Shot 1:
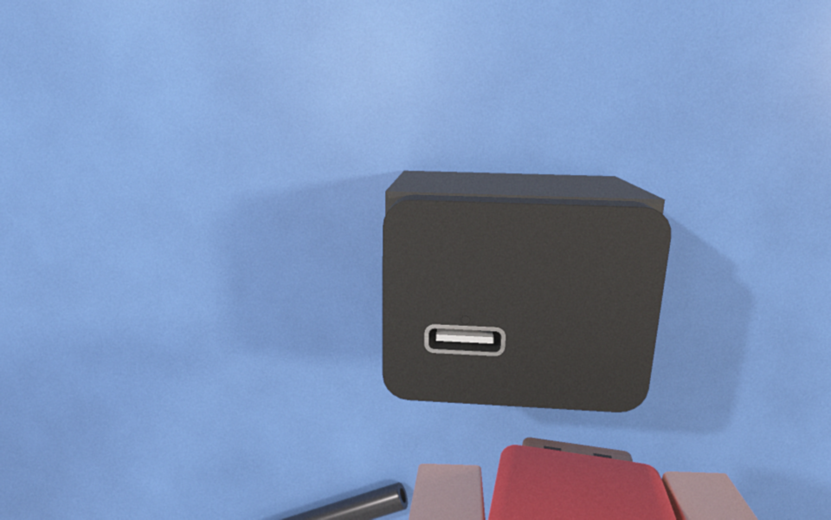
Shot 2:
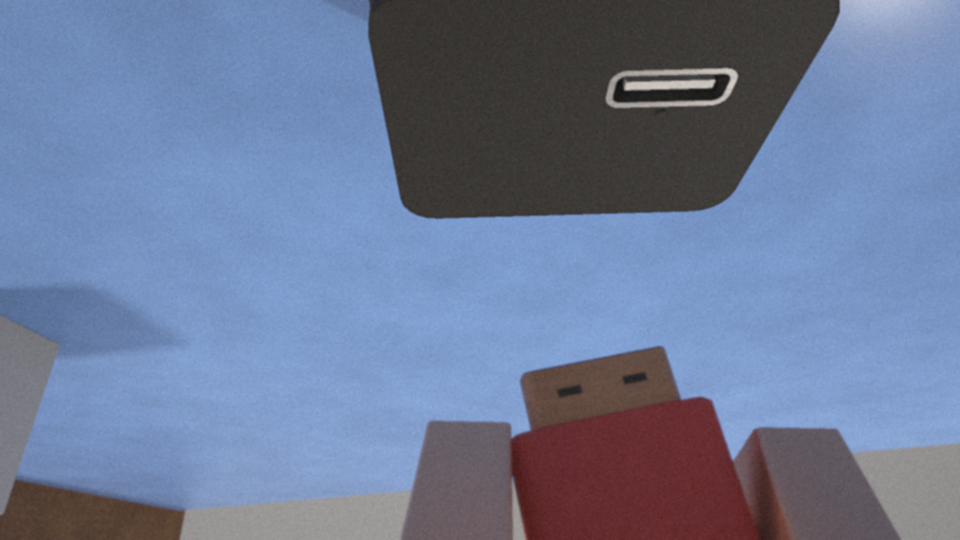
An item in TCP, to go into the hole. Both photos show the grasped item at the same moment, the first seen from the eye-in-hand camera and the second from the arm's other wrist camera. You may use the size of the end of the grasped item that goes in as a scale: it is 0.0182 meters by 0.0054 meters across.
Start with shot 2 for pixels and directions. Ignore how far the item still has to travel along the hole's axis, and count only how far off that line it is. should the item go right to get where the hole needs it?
yes
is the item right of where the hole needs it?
no
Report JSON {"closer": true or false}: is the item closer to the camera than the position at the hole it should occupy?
{"closer": true}
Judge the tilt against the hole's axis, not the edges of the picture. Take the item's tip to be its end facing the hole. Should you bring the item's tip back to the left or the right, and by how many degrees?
The right, 7°
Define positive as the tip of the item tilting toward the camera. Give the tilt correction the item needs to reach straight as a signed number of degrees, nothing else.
-10
